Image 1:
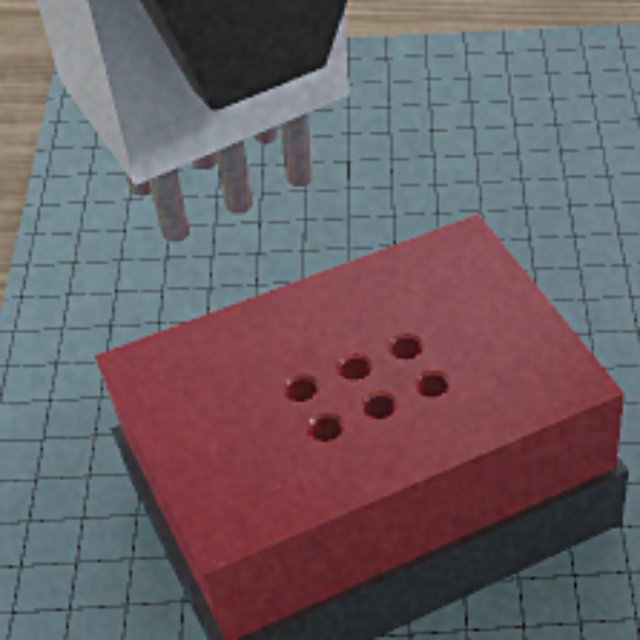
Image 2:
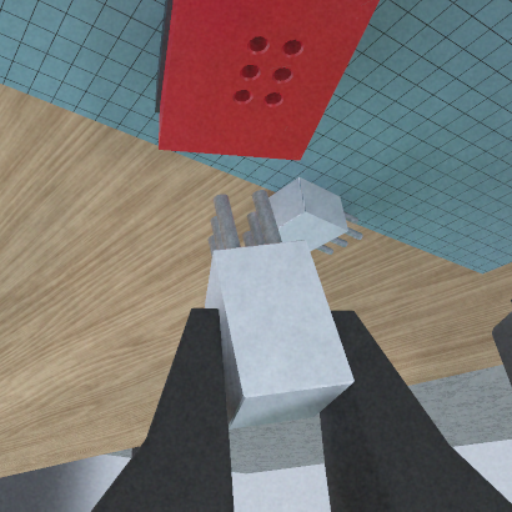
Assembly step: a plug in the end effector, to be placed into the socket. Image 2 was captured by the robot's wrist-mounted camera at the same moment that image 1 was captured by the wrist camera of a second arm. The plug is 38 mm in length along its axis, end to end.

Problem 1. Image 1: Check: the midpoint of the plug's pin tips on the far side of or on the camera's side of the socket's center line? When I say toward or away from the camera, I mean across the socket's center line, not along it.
far side

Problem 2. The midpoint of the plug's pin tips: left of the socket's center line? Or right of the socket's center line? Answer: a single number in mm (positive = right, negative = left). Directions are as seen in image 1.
-13

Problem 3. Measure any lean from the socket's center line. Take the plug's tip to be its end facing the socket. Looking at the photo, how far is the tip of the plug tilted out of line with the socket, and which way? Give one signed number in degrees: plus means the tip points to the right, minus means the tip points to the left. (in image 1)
-2°

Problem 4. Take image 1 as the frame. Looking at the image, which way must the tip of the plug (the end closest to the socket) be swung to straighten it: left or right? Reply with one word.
right

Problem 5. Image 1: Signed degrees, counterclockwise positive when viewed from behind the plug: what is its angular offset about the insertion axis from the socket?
+6

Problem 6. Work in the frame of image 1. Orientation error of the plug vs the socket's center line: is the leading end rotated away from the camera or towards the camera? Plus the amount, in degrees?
8° away

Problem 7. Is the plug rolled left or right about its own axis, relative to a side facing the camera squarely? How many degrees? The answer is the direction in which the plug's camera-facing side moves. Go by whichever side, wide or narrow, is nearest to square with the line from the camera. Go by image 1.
21° right

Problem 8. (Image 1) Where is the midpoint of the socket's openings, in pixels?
(366, 385)

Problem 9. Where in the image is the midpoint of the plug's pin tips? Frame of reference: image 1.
(221, 181)

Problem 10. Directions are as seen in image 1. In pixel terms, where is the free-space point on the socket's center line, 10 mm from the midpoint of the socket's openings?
(360, 334)

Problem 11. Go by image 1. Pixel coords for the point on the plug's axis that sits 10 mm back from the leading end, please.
(210, 116)

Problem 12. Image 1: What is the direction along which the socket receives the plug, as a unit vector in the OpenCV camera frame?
[0.00, 0.60, 0.80]

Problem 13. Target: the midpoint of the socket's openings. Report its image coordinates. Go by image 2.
(266, 74)

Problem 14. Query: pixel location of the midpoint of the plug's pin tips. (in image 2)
(235, 217)

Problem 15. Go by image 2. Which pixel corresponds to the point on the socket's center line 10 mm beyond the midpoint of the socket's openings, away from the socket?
(271, 103)

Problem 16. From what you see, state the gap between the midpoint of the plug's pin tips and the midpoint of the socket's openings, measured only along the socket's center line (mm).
34

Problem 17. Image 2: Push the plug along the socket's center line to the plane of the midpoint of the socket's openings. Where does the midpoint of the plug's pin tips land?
(226, 106)

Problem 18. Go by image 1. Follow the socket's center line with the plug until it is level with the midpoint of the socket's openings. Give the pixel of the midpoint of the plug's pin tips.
(266, 380)
